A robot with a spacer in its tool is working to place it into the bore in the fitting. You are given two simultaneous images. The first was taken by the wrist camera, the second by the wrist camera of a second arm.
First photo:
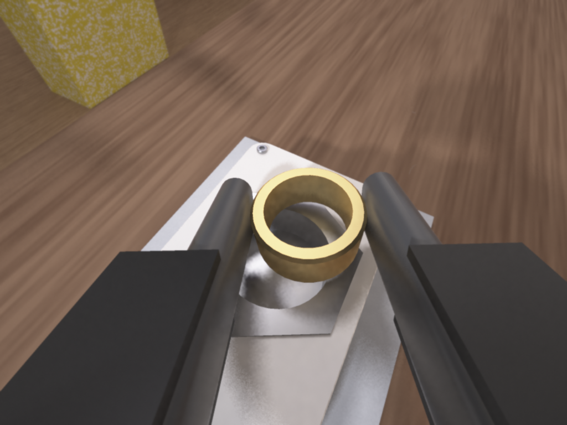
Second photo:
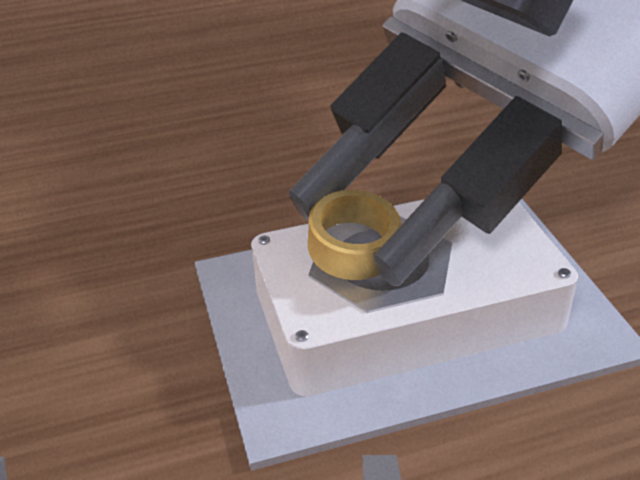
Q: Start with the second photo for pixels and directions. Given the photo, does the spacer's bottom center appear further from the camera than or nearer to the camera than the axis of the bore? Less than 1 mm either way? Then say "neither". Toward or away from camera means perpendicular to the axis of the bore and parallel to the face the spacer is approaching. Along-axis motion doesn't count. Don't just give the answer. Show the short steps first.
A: The second photo: bottom at x=352, y=246, bore at x=381, y=258
The first photo: bottom at x=307, y=233, bore at x=277, y=253
Let g be the gap along the axis, d the offset away from the second photo's camera, and s the offset to the right in the second photo
s ≈ -11.2 mm
In the second photo it looks 4.3 mm out along the axis: 0.76 g + 0.65 d + 0.02 s = 4.3
In the first photo it looks 7.7 mm out along the axis: 0.42 g - 0.61 d - 0.67 s = 7.7
Solving: g = 3.9 mm, d = 2.4 mm
Answer: further
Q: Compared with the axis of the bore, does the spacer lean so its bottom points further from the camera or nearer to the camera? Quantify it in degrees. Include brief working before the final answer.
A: Bottom at x=352, y=246
10 mm back along its center line: x=354, y=227
If it were straight, that would be at x=352, y=226
The difference has a component of 1.7 px nearer to the camera
At about 1.66 px/mm, that's 1.7 / 1.66 = 1.0 mm
Its rear end leans asin(1.0 / 10) = 6° that way, so its bottom points further from the camera
Answer: 6 deg further
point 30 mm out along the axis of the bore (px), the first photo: x=283, y=201
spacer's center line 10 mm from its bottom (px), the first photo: x=307, y=217
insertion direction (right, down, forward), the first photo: [-0.06, 0.55, 0.83]
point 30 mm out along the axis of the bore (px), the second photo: x=382, y=194
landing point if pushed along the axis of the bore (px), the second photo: x=352, y=254
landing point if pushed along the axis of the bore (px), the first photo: x=306, y=238
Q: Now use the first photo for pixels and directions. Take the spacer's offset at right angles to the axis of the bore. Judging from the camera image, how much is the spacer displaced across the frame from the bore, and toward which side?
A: 8.5 mm toward the right
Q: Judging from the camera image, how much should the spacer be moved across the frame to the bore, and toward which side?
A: 8.5 mm toward the left
